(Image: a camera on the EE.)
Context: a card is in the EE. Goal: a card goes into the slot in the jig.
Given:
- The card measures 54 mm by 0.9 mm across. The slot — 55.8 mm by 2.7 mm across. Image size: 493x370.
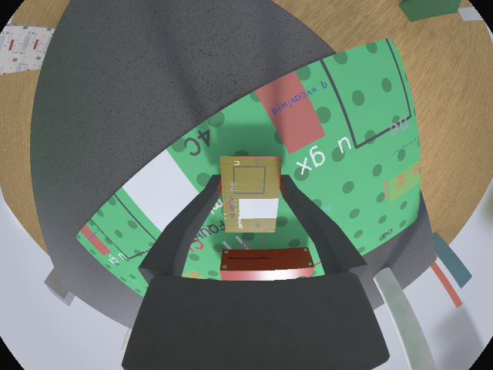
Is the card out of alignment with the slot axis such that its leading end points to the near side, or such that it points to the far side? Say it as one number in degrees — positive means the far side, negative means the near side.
0
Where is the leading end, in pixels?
(250, 232)
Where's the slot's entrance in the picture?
(249, 258)
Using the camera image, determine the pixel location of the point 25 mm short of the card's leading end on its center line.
(250, 214)
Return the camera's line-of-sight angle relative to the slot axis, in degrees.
40
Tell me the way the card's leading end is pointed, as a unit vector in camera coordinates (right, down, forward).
[0.00, 0.89, 0.45]
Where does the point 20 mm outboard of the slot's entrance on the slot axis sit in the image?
(250, 247)
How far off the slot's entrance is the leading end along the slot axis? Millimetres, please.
44.4 mm
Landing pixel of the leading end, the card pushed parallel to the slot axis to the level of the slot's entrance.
(249, 258)
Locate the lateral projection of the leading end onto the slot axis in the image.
(250, 232)
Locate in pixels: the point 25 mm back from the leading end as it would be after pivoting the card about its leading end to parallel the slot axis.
(250, 214)
